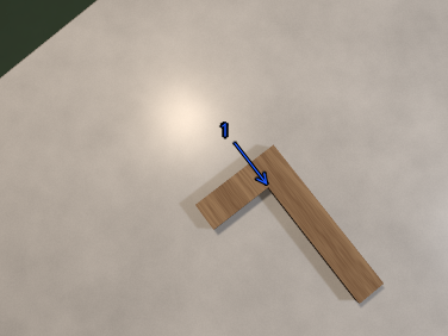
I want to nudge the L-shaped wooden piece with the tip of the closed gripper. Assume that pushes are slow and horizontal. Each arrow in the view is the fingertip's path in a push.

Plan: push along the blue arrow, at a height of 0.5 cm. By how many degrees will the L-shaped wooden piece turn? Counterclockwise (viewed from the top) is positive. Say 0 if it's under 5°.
0
